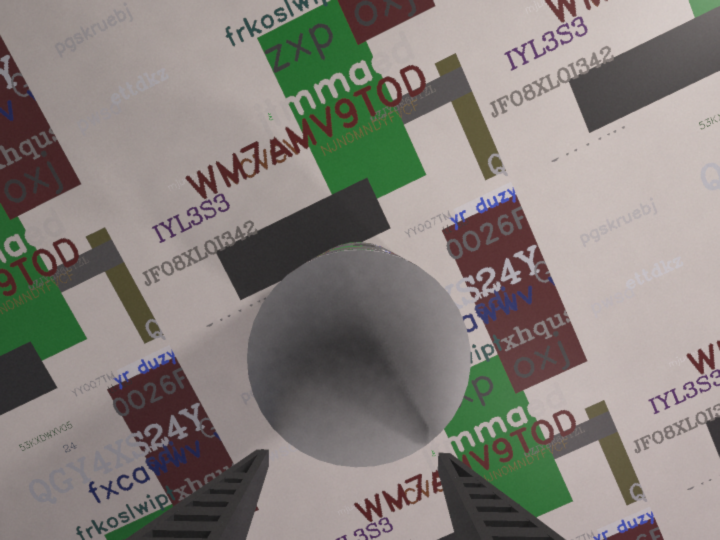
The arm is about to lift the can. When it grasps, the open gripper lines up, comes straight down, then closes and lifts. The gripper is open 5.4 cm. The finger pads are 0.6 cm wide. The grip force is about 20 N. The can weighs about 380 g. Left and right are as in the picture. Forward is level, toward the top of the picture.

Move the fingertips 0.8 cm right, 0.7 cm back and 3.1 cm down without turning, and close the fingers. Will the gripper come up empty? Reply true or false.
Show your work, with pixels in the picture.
Open fingertips: [306, 427] and [440, 430]
Their height above the table: 8.6 cm
Way in: a finger hits the can at [296, 448].
Answer: true

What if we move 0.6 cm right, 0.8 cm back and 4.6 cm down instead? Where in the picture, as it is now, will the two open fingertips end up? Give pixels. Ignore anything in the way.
[309, 410] and [429, 413]

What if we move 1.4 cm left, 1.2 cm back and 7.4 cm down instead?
[278, 392] and [381, 394]

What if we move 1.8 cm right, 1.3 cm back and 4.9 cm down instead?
[336, 418] and [454, 421]
